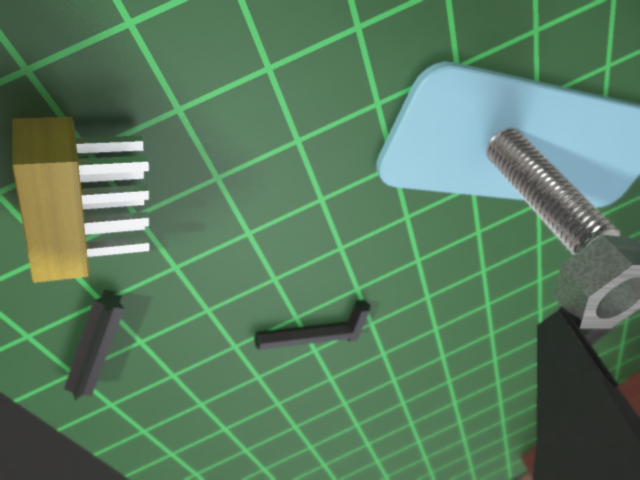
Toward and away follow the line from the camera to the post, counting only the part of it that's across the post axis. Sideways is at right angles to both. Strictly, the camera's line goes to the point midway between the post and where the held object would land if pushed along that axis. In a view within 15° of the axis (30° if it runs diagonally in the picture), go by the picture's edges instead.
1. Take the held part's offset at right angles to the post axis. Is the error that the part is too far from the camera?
No

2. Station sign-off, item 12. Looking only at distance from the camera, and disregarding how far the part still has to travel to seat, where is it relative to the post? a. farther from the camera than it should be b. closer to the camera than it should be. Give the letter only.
b

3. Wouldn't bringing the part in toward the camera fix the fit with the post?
No

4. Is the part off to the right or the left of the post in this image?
The left

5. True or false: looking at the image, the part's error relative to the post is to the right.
False

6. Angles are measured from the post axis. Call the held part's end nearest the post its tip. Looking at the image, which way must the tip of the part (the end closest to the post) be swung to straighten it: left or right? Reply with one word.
right

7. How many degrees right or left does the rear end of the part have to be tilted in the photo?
1.6° left.

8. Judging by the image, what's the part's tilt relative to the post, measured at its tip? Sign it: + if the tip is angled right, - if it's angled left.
-1.6°
